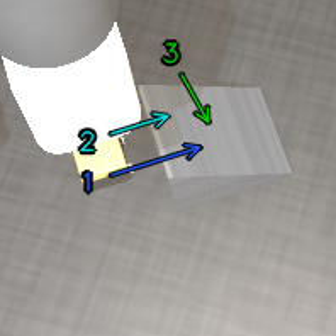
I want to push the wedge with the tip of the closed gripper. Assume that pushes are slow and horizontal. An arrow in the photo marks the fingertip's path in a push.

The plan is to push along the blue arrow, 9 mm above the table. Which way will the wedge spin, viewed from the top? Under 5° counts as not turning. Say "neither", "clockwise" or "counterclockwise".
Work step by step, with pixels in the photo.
The push goes from [110, 175] to [199, 147].
In the photo, it goes mostly right.
The center of mass is at [200, 143]. Projected to the push's height, it's at [201, 147].
The push's line passes through the center of mass.
Pushing right, through the center of mass, slides it with almost no turn.
Answer: neither
